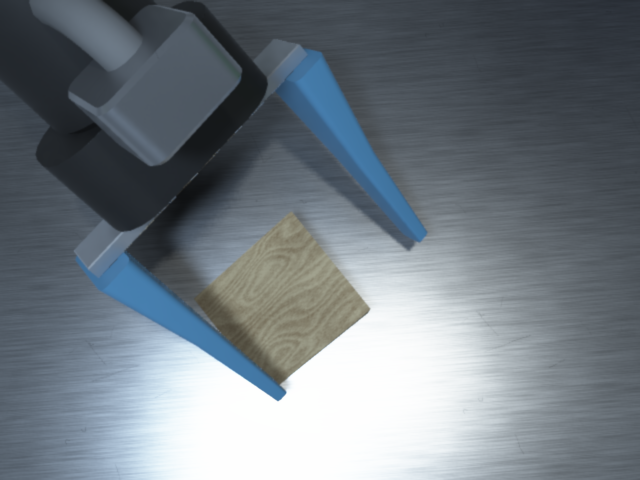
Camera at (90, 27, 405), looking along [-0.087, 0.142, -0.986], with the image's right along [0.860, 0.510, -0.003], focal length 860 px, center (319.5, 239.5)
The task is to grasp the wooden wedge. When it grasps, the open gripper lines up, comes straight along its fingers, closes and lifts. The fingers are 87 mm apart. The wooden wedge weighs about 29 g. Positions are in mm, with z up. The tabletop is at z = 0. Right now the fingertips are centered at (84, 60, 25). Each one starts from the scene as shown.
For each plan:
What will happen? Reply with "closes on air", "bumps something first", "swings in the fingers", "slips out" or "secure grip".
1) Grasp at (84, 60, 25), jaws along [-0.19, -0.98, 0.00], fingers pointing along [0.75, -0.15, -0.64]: slips out
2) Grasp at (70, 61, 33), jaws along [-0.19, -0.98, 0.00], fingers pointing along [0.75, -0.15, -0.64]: closes on air
